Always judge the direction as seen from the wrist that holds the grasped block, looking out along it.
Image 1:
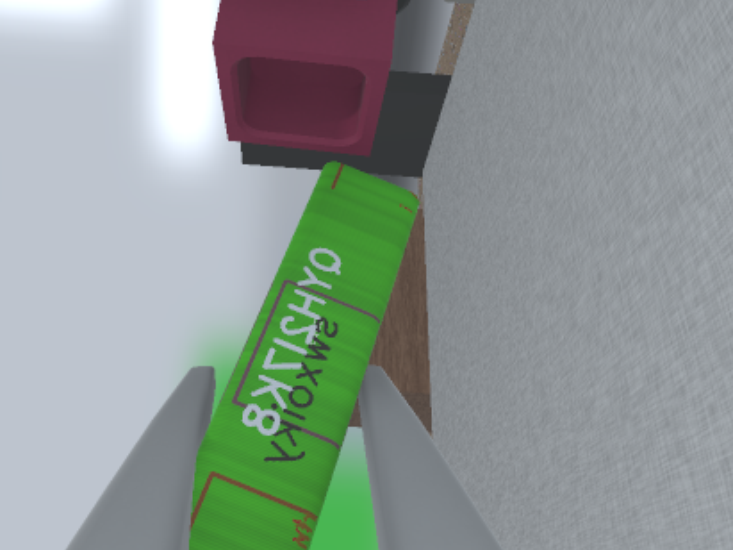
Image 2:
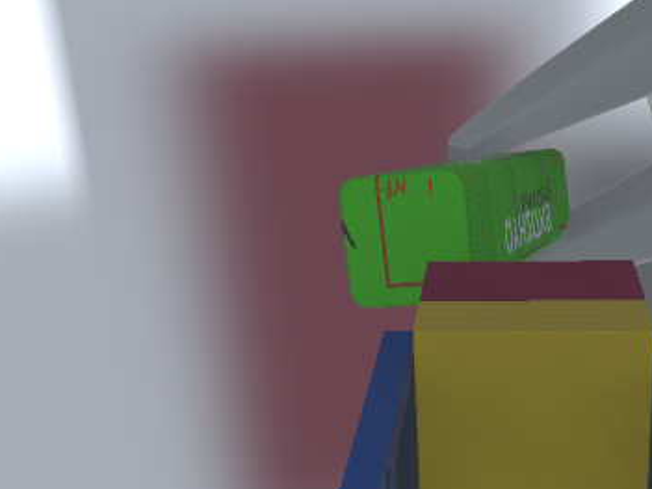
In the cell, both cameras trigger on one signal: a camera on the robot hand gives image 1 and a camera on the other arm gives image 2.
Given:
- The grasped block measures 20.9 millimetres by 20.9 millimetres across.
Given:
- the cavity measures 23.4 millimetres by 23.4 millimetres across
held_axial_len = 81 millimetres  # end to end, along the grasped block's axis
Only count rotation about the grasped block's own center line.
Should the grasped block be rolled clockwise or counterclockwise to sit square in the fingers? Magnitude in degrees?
counterclockwise, 12 deg
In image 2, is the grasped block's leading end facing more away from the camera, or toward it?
toward
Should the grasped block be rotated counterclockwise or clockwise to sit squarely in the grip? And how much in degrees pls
counterclockwise, 12 deg
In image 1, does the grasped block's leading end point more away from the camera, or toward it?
away
